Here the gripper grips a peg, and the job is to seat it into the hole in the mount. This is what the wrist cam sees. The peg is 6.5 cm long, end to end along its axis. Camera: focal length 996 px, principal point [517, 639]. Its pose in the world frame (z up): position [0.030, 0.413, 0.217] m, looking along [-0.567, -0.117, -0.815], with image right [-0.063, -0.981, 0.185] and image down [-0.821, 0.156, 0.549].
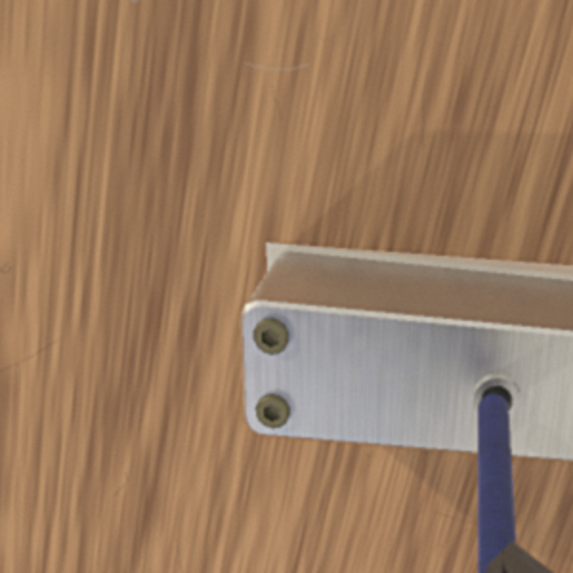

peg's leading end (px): [493, 409]
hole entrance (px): [496, 401]
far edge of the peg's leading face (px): [494, 423]
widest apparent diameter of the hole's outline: 32 px
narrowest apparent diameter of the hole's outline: 31 px
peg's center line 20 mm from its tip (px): [494, 466]
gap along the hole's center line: 5.0 mm
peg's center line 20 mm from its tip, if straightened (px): [497, 453]
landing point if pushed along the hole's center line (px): [492, 399]
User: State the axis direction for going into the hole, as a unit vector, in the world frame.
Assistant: [-0.02, -0.13, -0.99]
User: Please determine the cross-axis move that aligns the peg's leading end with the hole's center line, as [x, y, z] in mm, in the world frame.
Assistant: [-0.4, -0.8, 0.1]
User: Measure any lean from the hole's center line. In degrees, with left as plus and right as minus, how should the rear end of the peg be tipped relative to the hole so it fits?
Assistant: -2°
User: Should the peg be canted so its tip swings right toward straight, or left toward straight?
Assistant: Left
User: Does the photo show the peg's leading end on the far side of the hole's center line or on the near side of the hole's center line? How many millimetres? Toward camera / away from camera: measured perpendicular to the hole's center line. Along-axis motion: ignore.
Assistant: 0.4 mm to the near side
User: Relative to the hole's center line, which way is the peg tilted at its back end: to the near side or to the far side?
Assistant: far side
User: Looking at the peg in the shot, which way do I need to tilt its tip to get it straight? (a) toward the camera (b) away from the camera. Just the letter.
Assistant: b
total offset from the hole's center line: 0.9 mm
